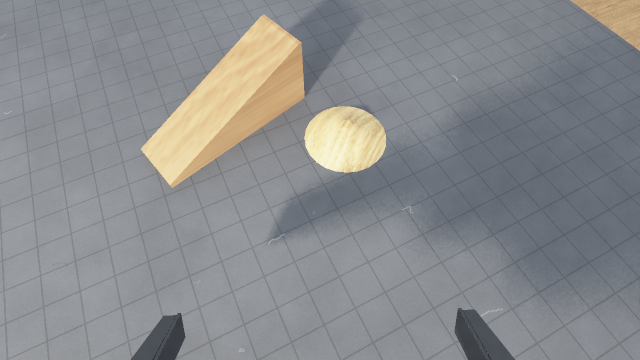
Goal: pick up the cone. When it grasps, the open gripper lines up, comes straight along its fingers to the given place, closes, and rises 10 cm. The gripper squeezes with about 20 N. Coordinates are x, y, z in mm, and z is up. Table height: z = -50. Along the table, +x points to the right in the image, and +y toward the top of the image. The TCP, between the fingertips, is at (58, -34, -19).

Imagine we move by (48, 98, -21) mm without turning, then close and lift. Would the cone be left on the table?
Yes
